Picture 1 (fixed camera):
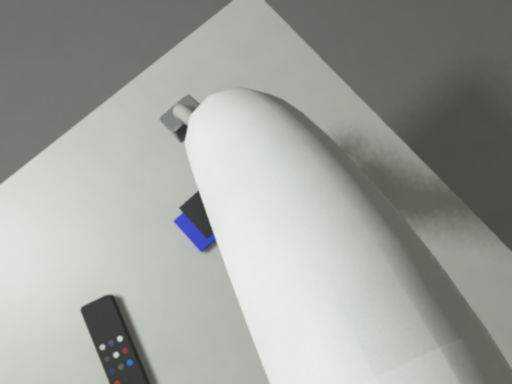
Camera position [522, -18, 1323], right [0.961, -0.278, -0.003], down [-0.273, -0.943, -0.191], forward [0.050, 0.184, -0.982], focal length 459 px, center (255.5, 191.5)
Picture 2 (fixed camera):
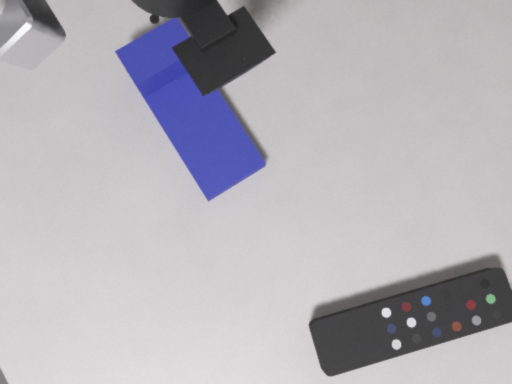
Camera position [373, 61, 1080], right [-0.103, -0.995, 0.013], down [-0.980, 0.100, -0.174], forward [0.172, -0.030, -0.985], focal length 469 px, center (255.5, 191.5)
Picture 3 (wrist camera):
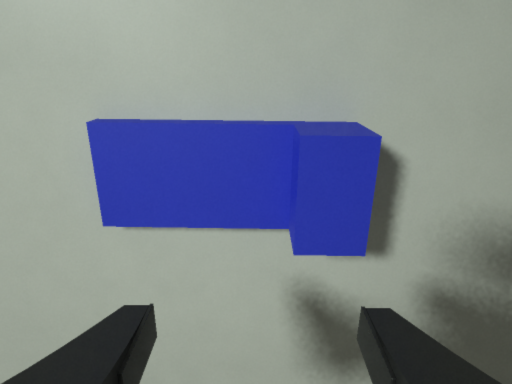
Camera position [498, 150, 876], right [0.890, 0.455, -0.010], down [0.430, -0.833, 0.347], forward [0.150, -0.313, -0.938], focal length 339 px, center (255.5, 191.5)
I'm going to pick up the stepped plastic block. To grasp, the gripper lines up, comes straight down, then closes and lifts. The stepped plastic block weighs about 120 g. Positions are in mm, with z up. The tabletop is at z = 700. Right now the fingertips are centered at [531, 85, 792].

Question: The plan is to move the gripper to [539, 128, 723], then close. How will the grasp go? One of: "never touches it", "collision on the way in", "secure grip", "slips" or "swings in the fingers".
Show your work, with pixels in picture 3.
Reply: Open fingertips: [249, 154] and [383, 156]
Their height above the table: 23 mm
Way in: clear.
The fingers overlap it by 16 mm from their tips.
Width at the pads: 32 mm
Once gripped, the pads press on it head-on.
Weight: about 120 g
Center of mass: [261, 180], 36 mm horizontally from the middle of where it's gripped
The pads can hold that.
Answer: secure grip

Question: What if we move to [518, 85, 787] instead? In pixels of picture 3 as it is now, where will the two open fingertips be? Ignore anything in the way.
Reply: [123, 293] and [320, 296]
